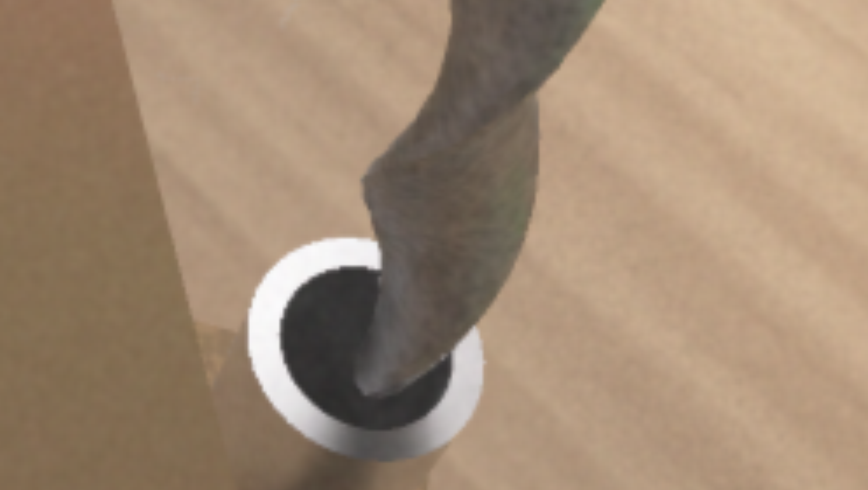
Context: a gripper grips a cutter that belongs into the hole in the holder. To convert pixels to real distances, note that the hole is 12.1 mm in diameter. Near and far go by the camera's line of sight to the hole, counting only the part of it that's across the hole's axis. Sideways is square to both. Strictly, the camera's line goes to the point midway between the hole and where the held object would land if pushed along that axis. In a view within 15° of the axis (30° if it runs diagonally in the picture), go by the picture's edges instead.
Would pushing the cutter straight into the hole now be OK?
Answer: No. Tilt the cutter's back end 8° right, pivoting on its leading end. Shift the cutter 2 mm left and 2 mm closer to the camera. Then push it straight in.
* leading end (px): [403, 339]
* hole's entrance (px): [366, 346]
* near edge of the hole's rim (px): [324, 413]
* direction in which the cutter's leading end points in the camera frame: [-0.04, 0.68, 0.73]
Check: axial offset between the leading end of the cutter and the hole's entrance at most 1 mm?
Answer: yes
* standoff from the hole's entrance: 1 mm
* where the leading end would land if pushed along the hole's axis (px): [401, 343]
